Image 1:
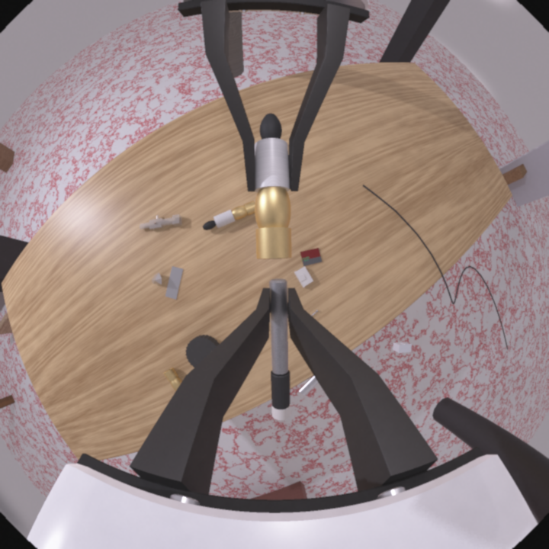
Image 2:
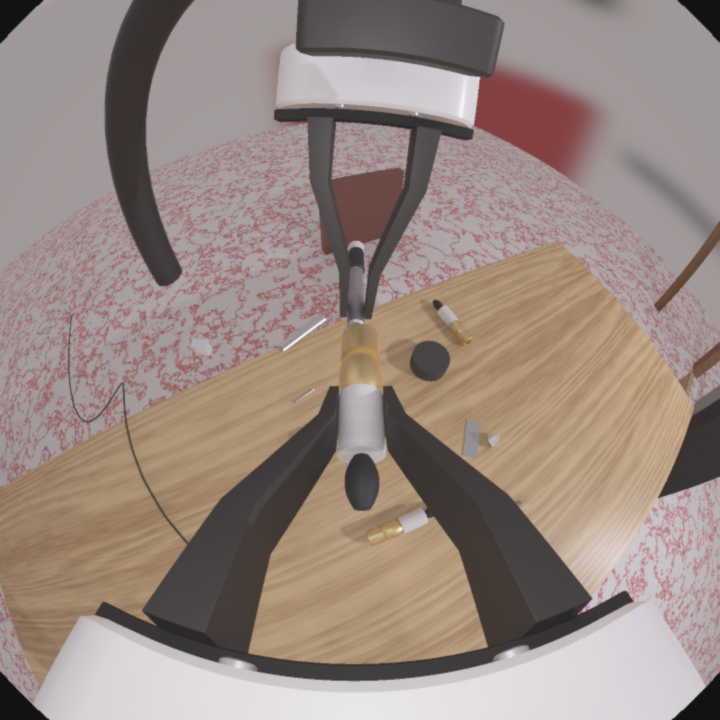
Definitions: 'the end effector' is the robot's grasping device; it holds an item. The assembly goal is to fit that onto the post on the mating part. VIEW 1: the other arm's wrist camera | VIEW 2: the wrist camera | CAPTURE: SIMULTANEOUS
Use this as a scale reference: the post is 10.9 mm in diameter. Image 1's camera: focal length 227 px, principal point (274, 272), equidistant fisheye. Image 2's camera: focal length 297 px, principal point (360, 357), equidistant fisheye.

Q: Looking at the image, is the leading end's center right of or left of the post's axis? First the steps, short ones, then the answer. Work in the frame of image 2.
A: Leading end at (360, 337), post at (355, 327)
Gap along the axis ≈ 13.4 mm
Pushed straight on, it lands at (359, 321)
Its miss has a component of 4.1 px right
Scale that way ≈ 1.69 px/mm
Offset = 4.1 / 1.69 = 2.4 mm
Answer: Right
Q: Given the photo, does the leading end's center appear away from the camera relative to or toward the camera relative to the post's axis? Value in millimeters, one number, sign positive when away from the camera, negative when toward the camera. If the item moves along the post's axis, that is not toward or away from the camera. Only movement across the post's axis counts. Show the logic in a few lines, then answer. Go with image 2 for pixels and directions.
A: Image 2: leading end at (360, 337), post at (355, 327)
Image 1: leading end at (274, 258), post at (278, 279)
Let g be the gap along the axis, d the offset away from image 2's camera, and s the offset to the right in image 2
s ≈ 2.4 mm
In image 2 it looks 5.3 mm out along the axis: 0.67 g + 0.74 d - 0.01 s = 5.3
In image 1 it looks 12.5 mm out along the axis: 0.99 g + 0.14 d - 0.01 s = 12.5
Solving: g = 13.3 mm, d = -4.9 mm
Answer: -4.9
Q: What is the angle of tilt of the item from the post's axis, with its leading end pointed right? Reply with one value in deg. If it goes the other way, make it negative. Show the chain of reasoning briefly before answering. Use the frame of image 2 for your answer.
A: Leading end at (360, 337)
50 mm back along its center line: (361, 415)
If it were straight, that would be at (361, 415)
The difference has a component of 0.1 px left
At about 2.25 px/mm, that's 0.1 / 2.25 = 0.0 mm
Its tail end leans asin(0.0 / 50) = 0° that way
Answer: 0
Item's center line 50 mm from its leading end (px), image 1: (271, 174)
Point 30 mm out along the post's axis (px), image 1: (276, 230)
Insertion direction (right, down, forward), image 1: [0.03, 0.99, 0.11]
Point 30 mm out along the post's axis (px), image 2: (355, 365)
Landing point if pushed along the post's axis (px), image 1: (274, 280)
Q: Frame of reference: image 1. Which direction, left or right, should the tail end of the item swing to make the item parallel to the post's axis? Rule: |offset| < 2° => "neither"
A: neither
